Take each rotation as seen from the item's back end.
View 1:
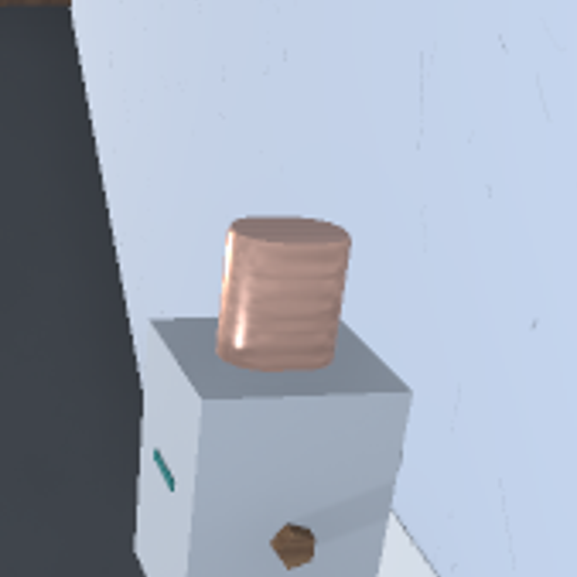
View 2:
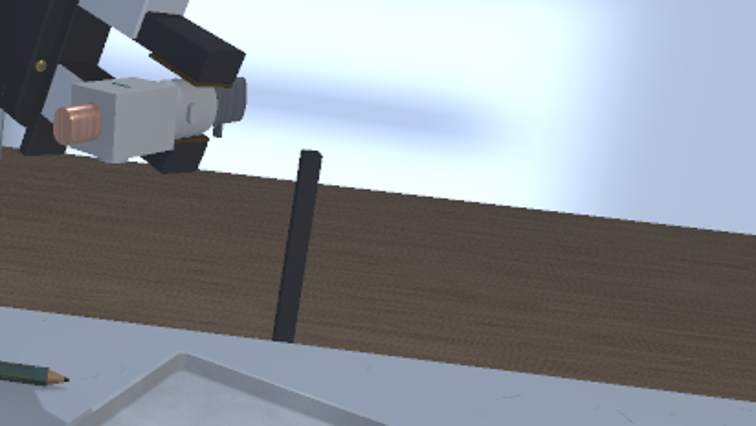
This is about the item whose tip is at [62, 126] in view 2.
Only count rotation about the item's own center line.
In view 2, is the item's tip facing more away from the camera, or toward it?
toward

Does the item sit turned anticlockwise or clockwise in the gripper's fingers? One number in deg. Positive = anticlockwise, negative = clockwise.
-17
